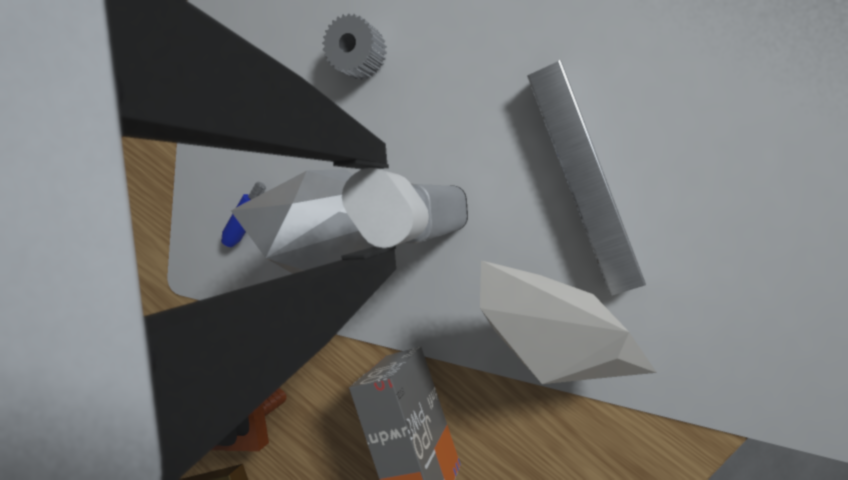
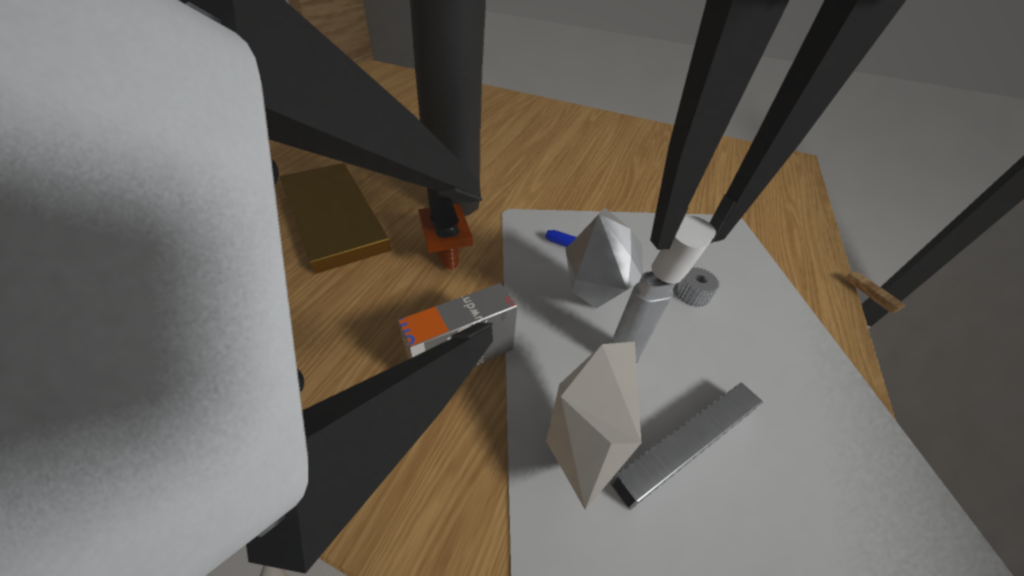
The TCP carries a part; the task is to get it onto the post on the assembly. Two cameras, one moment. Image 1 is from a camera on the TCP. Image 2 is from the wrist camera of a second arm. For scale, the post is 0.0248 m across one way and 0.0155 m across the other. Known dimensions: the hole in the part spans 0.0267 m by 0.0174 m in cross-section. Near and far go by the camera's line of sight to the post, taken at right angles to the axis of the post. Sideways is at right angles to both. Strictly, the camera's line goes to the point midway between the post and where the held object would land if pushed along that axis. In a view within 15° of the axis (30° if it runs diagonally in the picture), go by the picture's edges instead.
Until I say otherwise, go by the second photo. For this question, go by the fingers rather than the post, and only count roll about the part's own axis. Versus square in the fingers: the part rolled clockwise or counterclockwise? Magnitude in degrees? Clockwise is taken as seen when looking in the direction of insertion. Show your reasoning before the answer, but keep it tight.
Across its leading end, its midline runs from (657, 258) to (684, 276)
Square in the fingers, that would run from (663, 256) to (678, 279)
So it's rolled about 31° counterclockwise
Answer: Counterclockwise, 31 deg
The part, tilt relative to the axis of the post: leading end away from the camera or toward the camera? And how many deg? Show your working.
If it were straight, the part would be seen about 52° from end-on
It's seen about 49° from end-on
Its tail end leans 52 - 49 = 3° toward the camera, so its leading end points away from the camera
Answer: Away, 3 deg
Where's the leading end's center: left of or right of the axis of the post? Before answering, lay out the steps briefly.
Leading end at (670, 267), post at (659, 278)
Gap along the axis ≈ 11.0 mm
Pushed straight on, it lands at (664, 279)
Its miss has a component of 5.6 px right
Scale that way ≈ 1.52 px/mm
Offset = 5.6 / 1.52 = 3.7 mm
Answer: Right
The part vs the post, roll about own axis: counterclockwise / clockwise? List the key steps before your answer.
Across its leading end, its midline runs from (657, 258) to (684, 276)
Matched to the post, that would run from (663, 256) to (678, 279)
So it's rolled about 31° counterclockwise
Answer: Counterclockwise
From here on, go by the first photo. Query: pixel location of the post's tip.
(403, 214)
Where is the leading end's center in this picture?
(398, 207)
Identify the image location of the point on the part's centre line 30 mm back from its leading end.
(379, 207)
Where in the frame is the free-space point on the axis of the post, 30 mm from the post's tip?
(378, 218)
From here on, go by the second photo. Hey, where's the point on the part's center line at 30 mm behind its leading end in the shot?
(691, 235)
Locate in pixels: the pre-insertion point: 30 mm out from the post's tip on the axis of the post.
(674, 244)
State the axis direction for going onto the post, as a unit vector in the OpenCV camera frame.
[-0.05, 0.69, 0.72]
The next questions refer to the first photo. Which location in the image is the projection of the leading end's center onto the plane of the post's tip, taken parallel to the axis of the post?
(406, 206)
